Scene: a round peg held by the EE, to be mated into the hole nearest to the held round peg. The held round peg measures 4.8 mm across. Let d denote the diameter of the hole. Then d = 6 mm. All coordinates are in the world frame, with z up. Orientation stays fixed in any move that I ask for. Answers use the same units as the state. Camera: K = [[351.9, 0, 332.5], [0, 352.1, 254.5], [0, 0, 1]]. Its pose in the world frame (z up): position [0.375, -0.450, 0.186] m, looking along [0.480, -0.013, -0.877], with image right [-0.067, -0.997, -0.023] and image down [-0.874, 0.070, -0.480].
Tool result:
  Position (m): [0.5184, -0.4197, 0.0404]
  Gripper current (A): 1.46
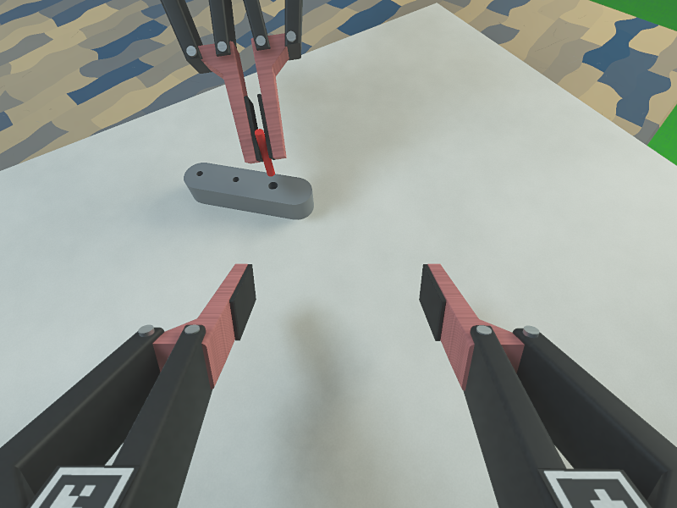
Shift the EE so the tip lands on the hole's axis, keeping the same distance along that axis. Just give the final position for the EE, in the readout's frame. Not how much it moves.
[0.5193, -0.4187, 0.0404]

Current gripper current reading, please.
1.46 A
